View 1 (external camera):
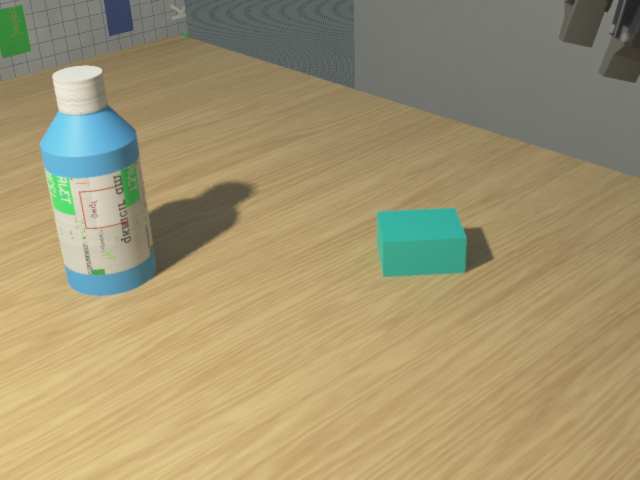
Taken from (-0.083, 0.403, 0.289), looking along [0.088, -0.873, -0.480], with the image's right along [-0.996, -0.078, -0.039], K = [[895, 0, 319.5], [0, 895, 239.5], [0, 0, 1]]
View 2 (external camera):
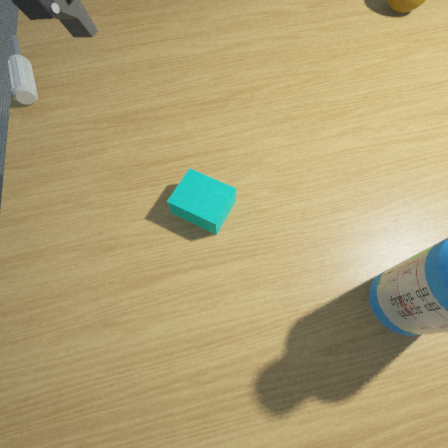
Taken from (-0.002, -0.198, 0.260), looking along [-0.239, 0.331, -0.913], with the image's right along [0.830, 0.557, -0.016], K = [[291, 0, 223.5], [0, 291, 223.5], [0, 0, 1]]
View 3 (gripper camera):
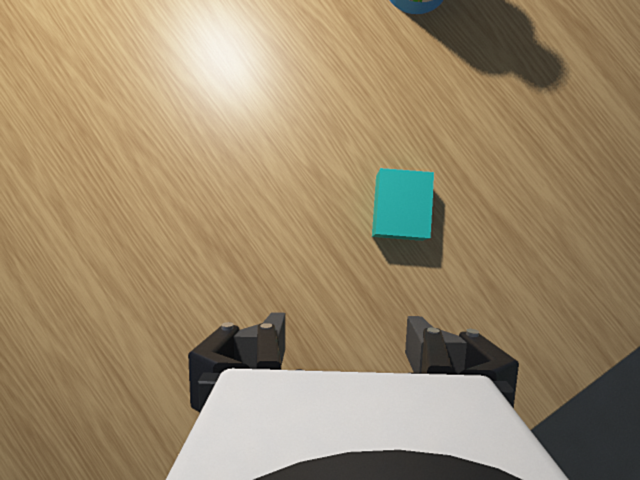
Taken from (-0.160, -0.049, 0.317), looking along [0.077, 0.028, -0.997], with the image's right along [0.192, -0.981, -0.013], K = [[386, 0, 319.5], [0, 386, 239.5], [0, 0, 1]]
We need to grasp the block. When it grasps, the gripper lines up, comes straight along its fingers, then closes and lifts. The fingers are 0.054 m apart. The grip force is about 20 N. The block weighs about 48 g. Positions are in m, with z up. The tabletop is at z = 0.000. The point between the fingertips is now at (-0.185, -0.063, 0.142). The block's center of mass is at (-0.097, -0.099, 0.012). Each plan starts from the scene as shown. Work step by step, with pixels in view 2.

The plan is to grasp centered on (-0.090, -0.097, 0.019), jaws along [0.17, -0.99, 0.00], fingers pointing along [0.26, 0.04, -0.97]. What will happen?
Open fingertips: (197, 224) and (221, 178)
Their height above the table: 0.019 m
Way in: clear.
The fingers overlap it by 0.009 m from their tips.
Width at the pads: 0.042 m
Once gripped, the pads press on it head-on.
Weight: about 48 g
Center of mass: (203, 201)
The pads can hold that.
Answer: It's held firmly, and lifts cleanly.

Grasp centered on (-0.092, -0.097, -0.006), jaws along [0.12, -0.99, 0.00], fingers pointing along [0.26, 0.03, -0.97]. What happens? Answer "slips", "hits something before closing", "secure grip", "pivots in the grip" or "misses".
Open fingertips: (197, 232) and (222, 190)
Their height above the table: -0.006 m
Way in: a finger hits the table at (213, 183).
Answer: hits something before closing

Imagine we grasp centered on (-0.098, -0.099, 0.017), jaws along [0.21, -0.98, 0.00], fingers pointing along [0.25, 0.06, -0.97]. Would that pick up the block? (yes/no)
Open fingertips: (190, 222) and (212, 176)
Their height above the table: 0.017 m
Way in: clear.
The fingers overlap it by 0.011 m from their tips.
Width at the pads: 0.043 m
Once gripped, the pads press on it about 5° from head-on.
Weight: about 48 g
Center of mass: (203, 201)
The pads can hold that.
Answer: yes

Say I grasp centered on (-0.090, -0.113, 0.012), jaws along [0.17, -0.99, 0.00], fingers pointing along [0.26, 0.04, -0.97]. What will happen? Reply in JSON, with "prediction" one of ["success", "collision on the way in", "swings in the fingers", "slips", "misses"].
Open fingertips: (188, 240) and (213, 193)
Their height above the table: 0.012 m
Way in: a finger hits the block at (200, 181).
Answer: {"prediction": "collision on the way in"}

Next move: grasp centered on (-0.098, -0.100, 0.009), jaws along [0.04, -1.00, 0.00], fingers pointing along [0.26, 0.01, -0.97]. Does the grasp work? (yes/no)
Open fingertips: (186, 225) and (216, 183)
Their height above the table: 0.009 m
Way in: clear.
The fingers overlap it by 0.019 m from their tips.
Width at the pads: 0.042 m
Once gripped, the pads press on it head-on.
Weight: about 48 g
Center of mass: (203, 201)
The pads can hold that.
Answer: yes
